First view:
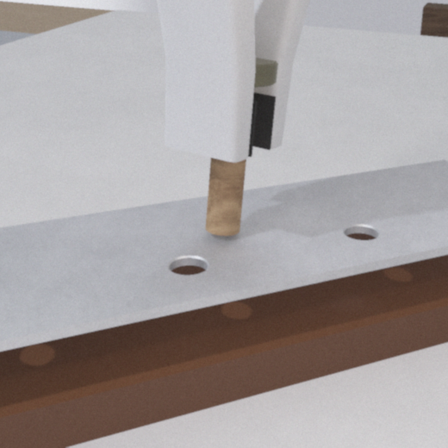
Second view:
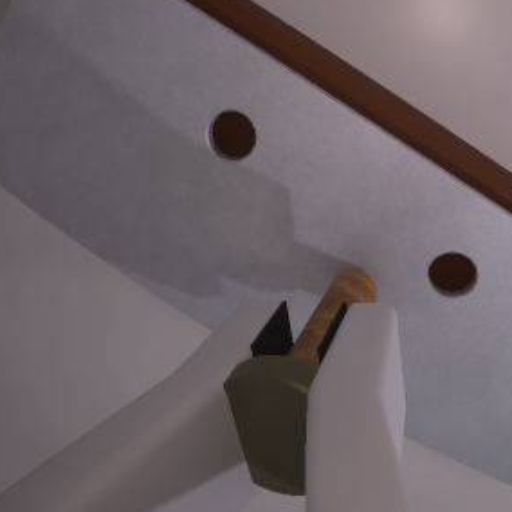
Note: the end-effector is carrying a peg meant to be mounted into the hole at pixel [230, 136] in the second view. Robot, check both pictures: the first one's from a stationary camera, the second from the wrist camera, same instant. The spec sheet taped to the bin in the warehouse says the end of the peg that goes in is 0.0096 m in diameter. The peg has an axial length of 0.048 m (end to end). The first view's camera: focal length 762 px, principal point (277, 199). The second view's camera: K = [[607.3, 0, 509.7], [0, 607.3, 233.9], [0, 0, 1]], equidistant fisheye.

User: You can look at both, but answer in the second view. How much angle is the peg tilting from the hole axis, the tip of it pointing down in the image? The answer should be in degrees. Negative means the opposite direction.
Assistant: 1
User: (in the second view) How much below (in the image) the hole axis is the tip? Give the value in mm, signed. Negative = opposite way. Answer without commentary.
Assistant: 33
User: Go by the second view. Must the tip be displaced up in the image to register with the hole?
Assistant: Yes
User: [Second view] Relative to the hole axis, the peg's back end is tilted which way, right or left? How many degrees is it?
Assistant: 6 degrees left
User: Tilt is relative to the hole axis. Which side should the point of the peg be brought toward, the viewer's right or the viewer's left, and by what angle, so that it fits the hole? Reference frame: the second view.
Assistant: The viewer's left, 6°
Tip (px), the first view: (222, 229)
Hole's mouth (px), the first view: (361, 232)
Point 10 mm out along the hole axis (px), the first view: (364, 199)
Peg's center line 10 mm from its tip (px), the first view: (225, 195)
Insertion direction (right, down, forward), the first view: [-0.03, 0.92, 0.39]
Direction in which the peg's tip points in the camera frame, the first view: [-0.10, 0.95, 0.31]
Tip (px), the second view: (354, 292)
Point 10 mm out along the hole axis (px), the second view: (212, 148)
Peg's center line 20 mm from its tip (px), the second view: (327, 341)
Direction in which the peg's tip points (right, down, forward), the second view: [0.00, -0.34, 0.94]
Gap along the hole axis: 2 mm
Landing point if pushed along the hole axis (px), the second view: (355, 288)
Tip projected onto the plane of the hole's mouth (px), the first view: (222, 234)
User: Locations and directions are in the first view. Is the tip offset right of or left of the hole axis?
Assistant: Left
